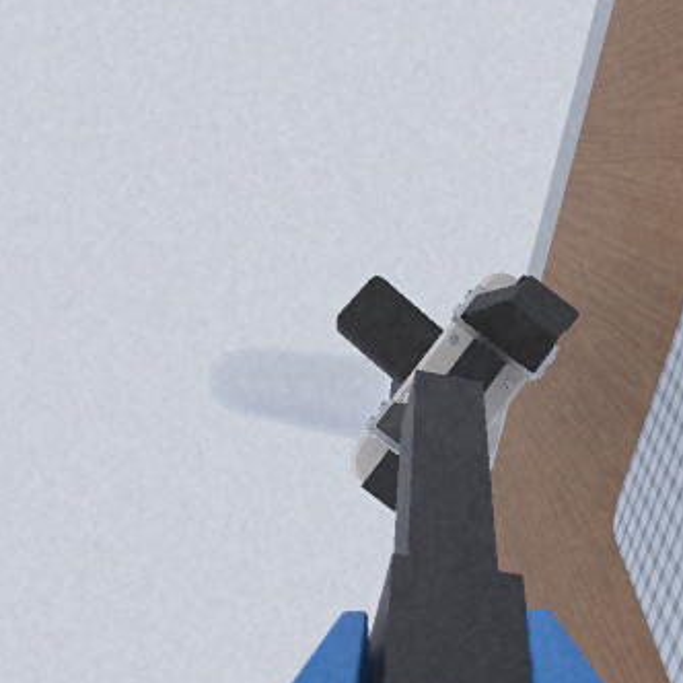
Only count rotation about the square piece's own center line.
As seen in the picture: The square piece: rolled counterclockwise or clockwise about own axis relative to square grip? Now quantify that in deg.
13.8° clockwise

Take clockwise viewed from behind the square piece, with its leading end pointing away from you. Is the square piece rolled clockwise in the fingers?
yes

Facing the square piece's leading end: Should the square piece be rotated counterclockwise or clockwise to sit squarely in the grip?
clockwise
